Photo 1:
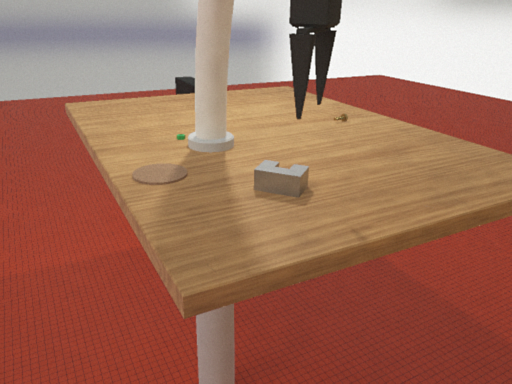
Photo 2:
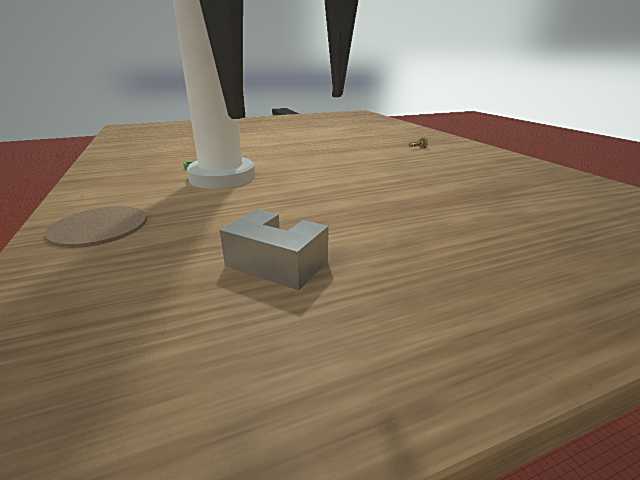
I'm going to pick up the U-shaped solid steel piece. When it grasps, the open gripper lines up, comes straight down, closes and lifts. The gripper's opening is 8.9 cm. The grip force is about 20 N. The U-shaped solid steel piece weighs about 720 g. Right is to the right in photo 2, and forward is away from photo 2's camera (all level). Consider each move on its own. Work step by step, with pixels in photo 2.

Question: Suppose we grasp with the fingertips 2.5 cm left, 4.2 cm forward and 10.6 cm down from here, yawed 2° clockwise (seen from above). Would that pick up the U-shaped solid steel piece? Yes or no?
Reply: Open fingertips: [231, 270] and [303, 222]
Their height above the table: 2.4 cm
Way in: clear.
The fingers overlap it by 0.9 cm from their tips.
Width at the pads: 2.3 cm
Once gripped, the pads press on it head-on.
Weight: about 720 g
Center of mass: [274, 247], 0.9 cm horizontally from the middle of where it's gripped
The pads can hold that.
Answer: Yes

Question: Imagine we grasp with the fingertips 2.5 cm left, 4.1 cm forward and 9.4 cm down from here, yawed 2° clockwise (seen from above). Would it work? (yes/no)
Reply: Open fingertips: [229, 256] and [303, 210]
Their height above the table: 3.6 cm
Way in: clear.
Between the pads: nothing. They close 0.3 cm short of it.
Answer: no
